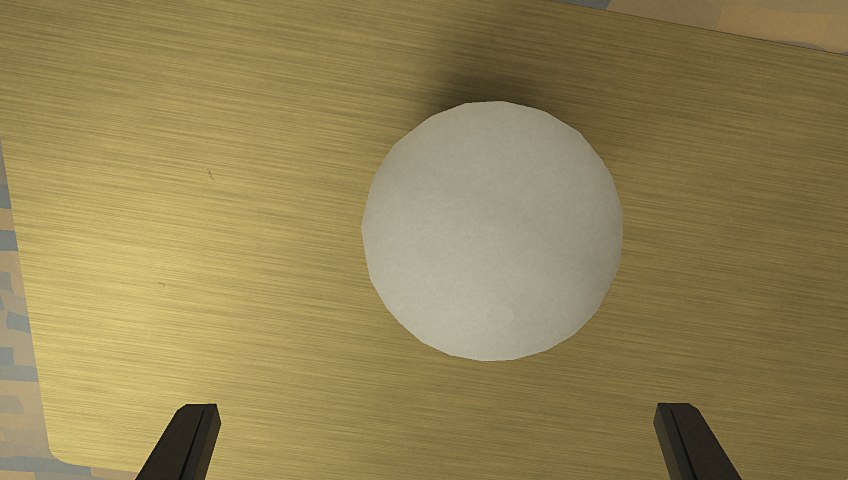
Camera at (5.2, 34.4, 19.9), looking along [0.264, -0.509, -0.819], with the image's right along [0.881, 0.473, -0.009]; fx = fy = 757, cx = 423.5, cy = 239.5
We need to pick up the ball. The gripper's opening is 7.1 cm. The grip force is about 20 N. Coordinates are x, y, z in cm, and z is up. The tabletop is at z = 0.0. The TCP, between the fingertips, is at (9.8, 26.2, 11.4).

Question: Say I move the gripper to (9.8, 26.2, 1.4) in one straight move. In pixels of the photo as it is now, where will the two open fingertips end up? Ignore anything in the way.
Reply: (304, 134) and (566, 132)

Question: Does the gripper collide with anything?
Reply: Yes
